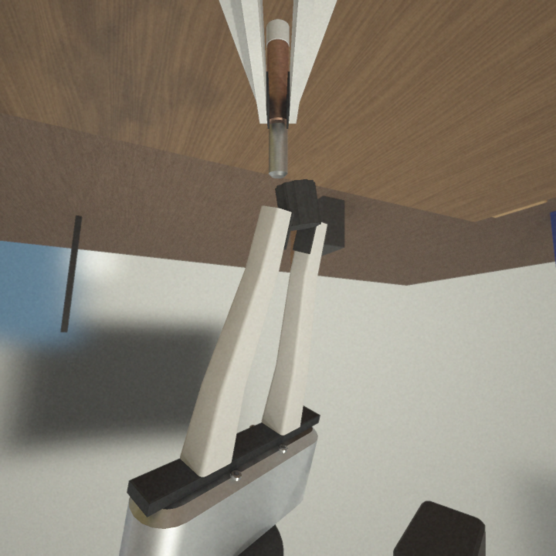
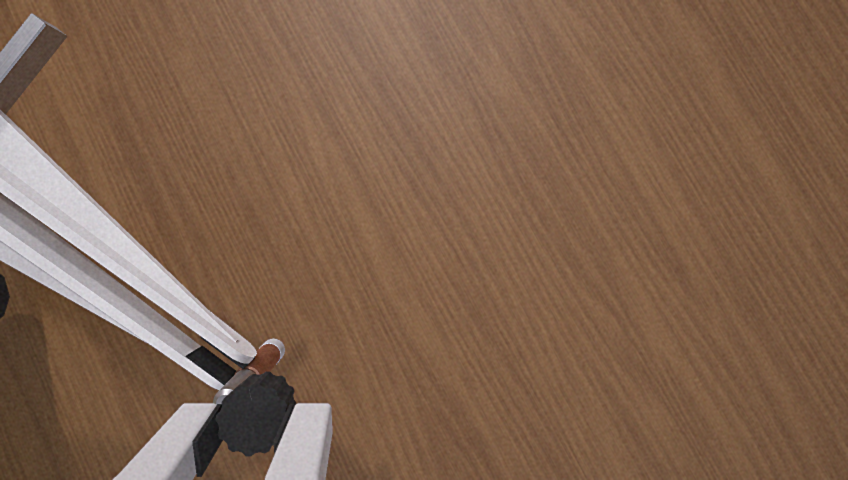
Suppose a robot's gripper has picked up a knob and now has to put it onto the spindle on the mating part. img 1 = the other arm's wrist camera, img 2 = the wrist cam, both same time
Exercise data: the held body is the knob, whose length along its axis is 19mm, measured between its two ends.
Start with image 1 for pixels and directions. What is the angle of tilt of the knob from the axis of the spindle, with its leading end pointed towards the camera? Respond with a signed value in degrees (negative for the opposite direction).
-1
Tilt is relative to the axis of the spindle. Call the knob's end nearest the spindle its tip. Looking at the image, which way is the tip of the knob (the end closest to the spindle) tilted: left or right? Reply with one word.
left
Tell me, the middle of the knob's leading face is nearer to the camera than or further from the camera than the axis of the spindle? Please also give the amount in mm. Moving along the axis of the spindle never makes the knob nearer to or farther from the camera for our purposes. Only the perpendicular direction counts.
9 mm further
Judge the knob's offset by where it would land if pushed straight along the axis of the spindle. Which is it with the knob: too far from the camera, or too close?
Too far from the camera, 9 mm.
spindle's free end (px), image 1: (278, 176)
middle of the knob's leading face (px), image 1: (294, 185)
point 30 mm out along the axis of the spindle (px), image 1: (278, 247)
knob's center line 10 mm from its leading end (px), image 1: (298, 207)
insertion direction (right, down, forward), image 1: [0.00, -1.00, -0.02]
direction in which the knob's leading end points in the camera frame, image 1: [-0.15, -0.99, 0.00]
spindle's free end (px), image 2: (225, 403)
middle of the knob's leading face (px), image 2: (264, 403)
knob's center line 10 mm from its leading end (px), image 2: (258, 411)
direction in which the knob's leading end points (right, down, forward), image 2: [-0.14, 0.10, 0.99]
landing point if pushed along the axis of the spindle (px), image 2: (265, 401)
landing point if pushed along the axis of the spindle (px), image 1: (294, 182)
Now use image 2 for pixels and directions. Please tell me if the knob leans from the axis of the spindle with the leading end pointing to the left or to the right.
left
